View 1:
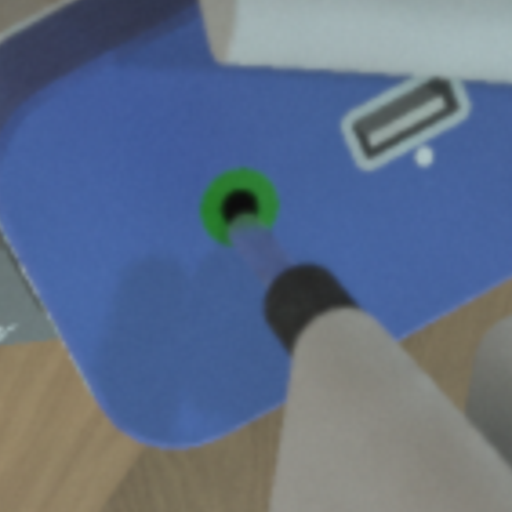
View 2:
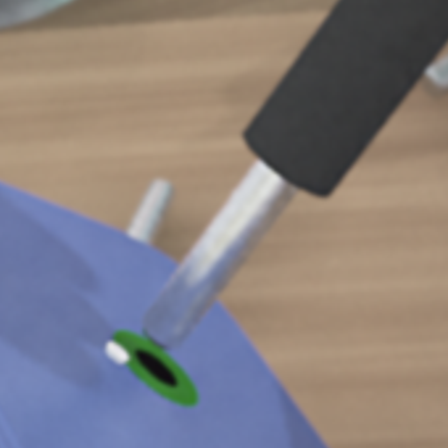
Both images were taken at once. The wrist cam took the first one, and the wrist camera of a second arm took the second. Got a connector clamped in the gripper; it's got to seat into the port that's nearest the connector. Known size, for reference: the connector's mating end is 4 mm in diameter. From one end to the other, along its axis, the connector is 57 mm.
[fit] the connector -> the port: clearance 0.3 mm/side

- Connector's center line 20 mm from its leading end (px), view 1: [309, 310]
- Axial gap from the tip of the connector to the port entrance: 2.2 mm
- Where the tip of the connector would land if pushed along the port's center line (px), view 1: [238, 222]
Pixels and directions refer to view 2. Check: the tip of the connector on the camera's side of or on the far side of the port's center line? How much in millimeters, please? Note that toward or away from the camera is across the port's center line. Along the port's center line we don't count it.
Camera's side, 0.6 mm
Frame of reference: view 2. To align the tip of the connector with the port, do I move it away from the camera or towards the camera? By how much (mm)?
Away, 0.6 mm
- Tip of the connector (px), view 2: [157, 337]
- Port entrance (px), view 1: [239, 207]
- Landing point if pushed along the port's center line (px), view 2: [140, 357]
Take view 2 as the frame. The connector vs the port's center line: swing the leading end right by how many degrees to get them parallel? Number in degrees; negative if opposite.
-4
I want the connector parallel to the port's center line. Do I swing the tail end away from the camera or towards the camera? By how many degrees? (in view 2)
Away, 4°
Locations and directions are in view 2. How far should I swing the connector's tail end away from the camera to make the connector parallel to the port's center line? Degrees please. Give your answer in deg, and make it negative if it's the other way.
4
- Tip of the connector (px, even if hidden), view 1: [244, 228]
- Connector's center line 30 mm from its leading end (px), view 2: [382, 34]
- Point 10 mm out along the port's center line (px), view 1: [267, 237]
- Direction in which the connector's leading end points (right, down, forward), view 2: [-0.53, 0.74, 0.41]
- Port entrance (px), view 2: [156, 368]
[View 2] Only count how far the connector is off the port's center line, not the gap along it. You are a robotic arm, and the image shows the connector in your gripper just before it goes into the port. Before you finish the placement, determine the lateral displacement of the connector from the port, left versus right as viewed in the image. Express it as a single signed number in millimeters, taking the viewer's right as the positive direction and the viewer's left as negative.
-1.5 mm
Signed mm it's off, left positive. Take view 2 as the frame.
1.5 mm
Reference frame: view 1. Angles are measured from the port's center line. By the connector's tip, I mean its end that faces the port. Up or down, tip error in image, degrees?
Up 5°
